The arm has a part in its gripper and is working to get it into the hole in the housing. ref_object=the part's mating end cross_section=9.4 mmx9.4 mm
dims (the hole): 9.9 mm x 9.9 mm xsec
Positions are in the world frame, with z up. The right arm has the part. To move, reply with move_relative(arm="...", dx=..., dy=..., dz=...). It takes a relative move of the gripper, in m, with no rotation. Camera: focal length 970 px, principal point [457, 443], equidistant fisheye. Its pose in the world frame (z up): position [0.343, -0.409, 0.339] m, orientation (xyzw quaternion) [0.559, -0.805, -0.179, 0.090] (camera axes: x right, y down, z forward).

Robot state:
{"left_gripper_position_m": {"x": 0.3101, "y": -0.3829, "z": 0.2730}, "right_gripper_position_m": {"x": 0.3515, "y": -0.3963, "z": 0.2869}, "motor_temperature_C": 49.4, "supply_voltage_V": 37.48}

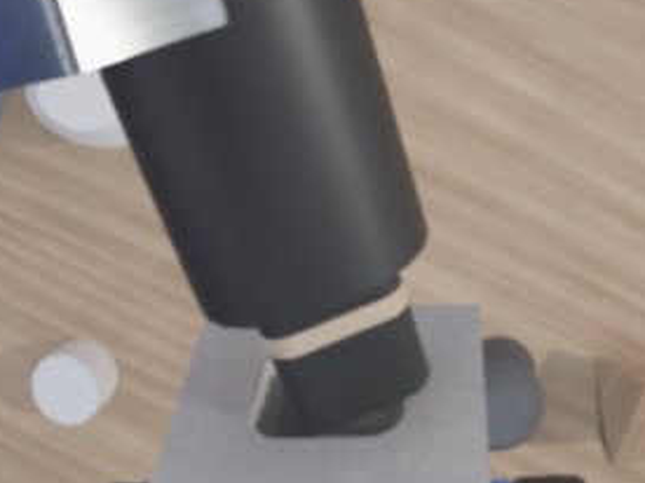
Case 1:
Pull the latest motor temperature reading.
49.4 C
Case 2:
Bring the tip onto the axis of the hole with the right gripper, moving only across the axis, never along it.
move_relative(arm="right", dx=0.0008, dy=0.0018, dz=-0.0004)
